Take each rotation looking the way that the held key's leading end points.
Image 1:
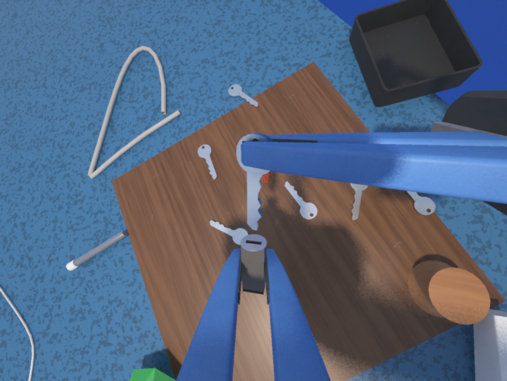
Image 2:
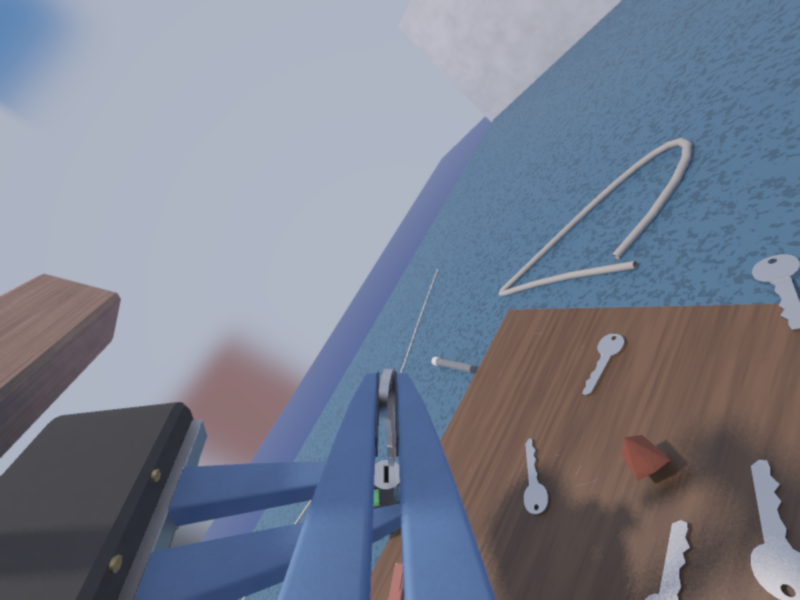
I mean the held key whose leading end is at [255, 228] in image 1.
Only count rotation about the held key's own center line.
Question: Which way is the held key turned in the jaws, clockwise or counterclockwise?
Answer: clockwise

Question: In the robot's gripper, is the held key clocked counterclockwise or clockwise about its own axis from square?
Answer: clockwise

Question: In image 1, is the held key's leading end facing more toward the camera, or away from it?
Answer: away
